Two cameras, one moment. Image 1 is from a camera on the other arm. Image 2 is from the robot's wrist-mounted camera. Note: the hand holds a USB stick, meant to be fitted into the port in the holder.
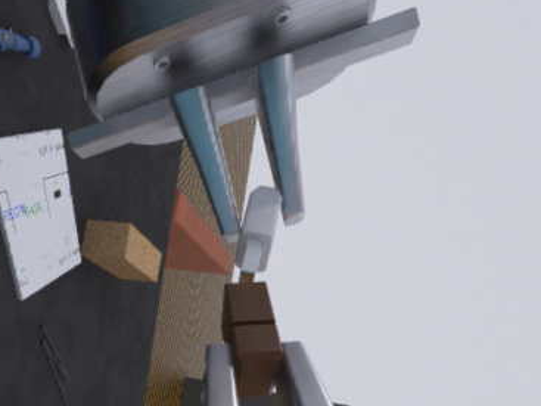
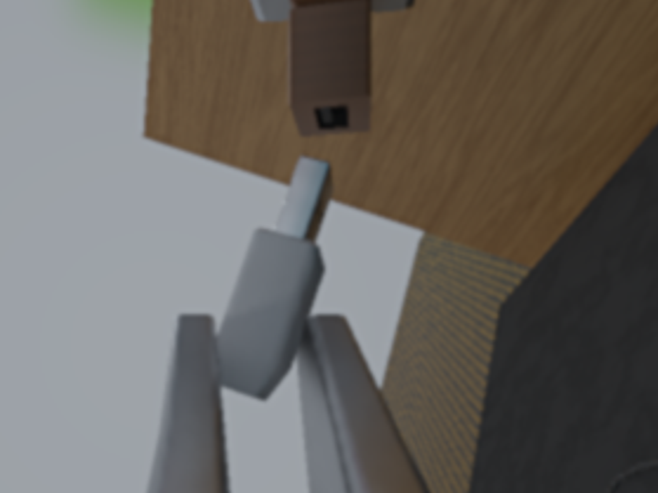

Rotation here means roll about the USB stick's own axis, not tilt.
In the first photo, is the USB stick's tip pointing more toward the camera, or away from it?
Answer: toward
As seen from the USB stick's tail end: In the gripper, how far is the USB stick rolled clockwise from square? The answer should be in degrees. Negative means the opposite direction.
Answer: -18
